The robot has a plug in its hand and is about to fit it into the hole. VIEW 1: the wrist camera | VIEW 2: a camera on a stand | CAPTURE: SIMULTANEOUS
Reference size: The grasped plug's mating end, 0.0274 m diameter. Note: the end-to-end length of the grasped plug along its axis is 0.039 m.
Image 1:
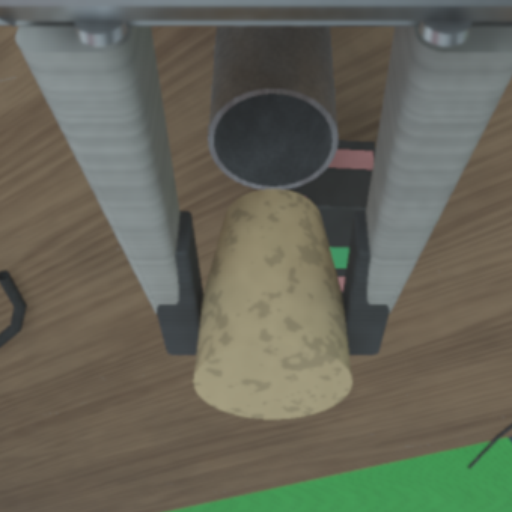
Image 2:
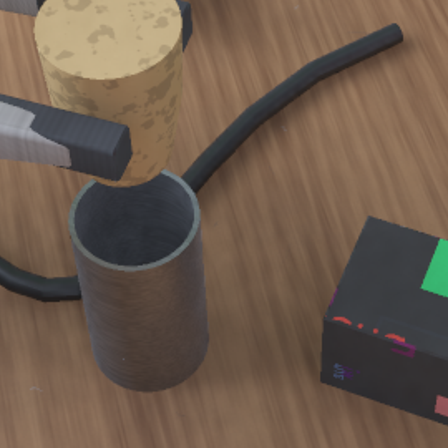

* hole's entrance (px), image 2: (134,216)
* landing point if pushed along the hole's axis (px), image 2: (133,216)
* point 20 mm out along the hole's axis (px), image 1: (272,207)
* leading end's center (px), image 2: (124,148)
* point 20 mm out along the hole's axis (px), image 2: (127,162)
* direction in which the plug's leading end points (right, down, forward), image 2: [0.00, 0.64, 0.77]
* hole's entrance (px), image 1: (273,143)
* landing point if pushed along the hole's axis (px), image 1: (273,143)
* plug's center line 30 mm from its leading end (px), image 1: (272,343)
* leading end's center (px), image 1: (272,224)
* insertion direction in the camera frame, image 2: [0.00, 0.64, 0.77]
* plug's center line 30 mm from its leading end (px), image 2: (112,55)
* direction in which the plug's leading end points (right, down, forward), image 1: [0.00, -0.85, 0.52]
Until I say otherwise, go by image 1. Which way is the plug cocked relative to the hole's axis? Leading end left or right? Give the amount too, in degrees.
0°
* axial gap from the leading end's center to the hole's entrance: 24.9 mm
